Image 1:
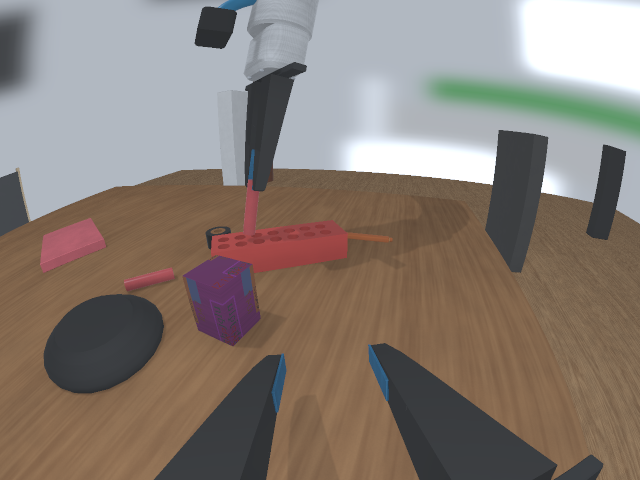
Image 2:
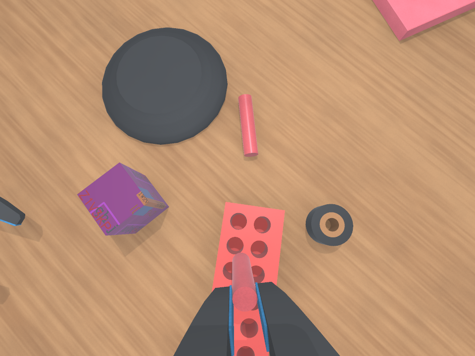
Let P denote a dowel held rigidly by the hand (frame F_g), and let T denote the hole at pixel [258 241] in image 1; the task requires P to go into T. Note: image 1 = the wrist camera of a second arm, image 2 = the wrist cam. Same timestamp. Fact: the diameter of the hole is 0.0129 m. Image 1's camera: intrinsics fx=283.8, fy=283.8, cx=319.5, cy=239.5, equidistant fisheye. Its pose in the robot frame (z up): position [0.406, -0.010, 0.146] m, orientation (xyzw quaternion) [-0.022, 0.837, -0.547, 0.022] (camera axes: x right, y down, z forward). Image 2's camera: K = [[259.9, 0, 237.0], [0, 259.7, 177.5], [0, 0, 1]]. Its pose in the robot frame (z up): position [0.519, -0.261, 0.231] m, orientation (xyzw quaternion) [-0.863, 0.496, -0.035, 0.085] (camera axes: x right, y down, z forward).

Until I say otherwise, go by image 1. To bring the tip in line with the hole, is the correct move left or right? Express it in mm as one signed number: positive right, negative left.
9.1
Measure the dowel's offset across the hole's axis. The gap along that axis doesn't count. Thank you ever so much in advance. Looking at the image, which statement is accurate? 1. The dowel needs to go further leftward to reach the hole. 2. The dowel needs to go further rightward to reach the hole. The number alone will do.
2
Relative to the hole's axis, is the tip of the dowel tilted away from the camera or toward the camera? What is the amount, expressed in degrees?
5° toward
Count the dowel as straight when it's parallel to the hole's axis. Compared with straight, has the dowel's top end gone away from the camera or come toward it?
Away
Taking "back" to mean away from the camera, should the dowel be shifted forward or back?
forward
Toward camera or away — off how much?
5.5 mm away from the camera.
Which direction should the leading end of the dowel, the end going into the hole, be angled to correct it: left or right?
right
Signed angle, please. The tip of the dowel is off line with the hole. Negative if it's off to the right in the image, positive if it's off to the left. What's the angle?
11°
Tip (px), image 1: (249, 233)
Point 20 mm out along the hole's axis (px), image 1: (256, 223)
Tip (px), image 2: (241, 261)
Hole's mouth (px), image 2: (231, 270)
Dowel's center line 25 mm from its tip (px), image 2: (242, 275)
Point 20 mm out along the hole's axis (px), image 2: (230, 275)
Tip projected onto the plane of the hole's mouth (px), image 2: (241, 260)
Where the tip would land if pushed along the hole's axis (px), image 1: (249, 240)
